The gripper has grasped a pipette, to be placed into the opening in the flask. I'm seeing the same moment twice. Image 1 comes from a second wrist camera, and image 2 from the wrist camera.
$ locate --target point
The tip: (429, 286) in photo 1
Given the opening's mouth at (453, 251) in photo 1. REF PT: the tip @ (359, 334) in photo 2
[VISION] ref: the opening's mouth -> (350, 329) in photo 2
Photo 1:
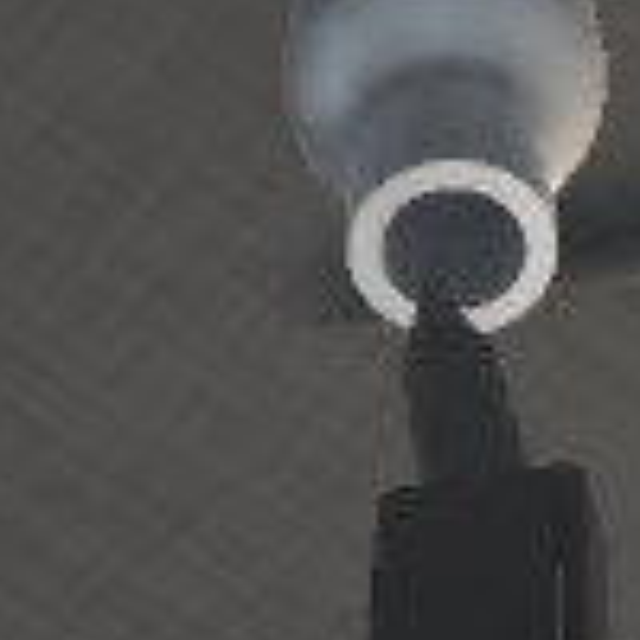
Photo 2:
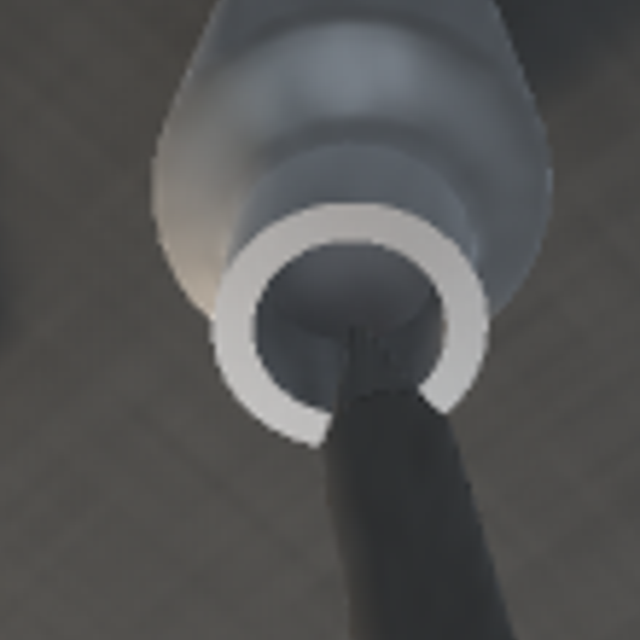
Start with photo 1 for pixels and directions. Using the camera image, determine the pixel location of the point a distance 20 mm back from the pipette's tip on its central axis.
(454, 390)
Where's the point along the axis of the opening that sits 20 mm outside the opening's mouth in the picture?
(459, 372)
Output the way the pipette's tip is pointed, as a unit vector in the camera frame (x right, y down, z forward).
[-0.15, -0.30, 0.94]
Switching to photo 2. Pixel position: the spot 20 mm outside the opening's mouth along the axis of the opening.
(348, 444)
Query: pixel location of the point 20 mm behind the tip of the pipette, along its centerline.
(396, 486)
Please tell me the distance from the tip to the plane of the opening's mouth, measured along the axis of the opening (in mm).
6.8
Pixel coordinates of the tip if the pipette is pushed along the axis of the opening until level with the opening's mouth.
(359, 300)
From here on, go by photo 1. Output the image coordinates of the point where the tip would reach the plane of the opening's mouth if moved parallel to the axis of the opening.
(428, 248)
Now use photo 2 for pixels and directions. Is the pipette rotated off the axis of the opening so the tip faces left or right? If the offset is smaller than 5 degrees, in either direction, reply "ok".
left
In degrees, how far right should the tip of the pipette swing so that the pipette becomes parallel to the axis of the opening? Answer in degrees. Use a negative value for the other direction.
6
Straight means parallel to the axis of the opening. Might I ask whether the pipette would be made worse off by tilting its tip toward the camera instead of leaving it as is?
Yes
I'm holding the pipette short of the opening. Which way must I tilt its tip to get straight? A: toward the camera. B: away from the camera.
B
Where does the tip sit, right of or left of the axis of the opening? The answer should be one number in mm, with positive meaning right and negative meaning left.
0.7
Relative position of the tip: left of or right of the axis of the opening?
right
